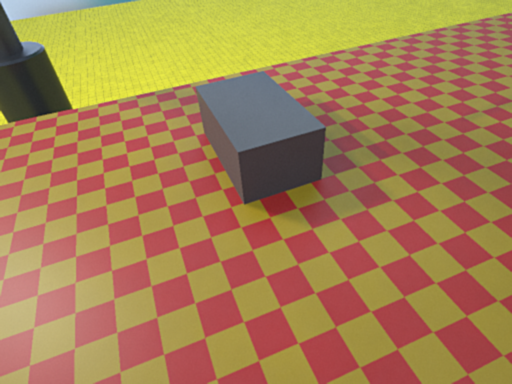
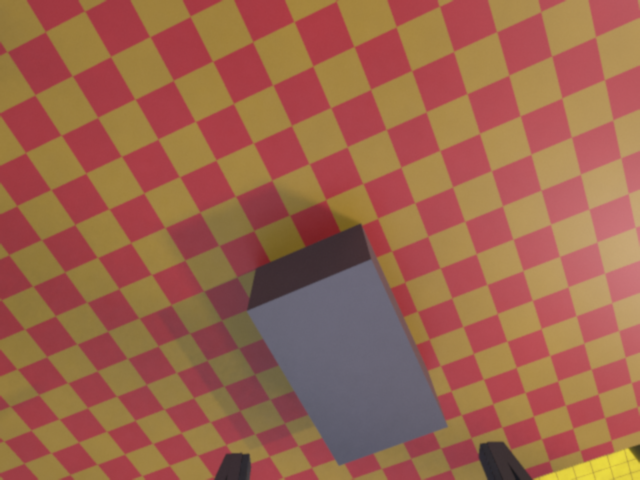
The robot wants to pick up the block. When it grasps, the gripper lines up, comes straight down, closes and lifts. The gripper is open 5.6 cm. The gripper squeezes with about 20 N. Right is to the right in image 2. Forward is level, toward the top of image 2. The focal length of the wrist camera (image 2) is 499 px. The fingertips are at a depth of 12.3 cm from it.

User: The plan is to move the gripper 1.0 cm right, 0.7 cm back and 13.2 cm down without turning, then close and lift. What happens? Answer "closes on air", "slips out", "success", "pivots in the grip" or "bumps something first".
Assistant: slips out
